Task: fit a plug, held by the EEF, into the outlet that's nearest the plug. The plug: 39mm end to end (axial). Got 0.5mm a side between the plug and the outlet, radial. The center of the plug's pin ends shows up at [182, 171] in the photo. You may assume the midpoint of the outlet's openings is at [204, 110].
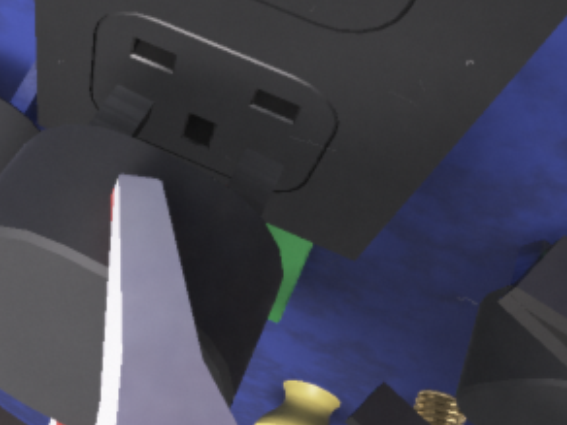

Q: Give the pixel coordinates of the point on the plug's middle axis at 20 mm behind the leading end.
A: [131, 256]

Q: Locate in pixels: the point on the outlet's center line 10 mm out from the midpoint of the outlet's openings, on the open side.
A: [183, 155]

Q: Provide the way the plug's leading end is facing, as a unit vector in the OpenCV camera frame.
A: [0.40, -0.64, 0.65]

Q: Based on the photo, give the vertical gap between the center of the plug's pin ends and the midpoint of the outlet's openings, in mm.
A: 16

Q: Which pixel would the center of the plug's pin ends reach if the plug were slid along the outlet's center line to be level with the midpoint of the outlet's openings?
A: [217, 96]

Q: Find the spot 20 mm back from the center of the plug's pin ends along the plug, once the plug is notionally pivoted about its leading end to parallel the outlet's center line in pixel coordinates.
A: [132, 276]

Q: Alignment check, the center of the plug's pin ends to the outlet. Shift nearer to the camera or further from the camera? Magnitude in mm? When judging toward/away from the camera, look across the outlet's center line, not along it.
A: 6 mm further

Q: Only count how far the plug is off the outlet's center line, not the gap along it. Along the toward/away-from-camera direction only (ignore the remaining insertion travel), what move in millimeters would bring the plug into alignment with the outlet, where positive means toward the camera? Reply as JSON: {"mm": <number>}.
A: {"mm": -6}

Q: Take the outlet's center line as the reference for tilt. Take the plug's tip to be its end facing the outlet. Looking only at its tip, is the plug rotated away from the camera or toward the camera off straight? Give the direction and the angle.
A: Away from the camera, 15.4°

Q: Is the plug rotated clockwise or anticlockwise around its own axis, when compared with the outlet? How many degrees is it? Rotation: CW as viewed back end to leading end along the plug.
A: 1.2° clockwise

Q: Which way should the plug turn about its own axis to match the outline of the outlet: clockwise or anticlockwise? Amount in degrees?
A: 1.2° anticlockwise

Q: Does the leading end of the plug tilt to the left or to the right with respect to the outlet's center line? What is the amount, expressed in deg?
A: 4.0° right

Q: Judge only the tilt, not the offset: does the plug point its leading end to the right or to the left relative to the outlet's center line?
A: right
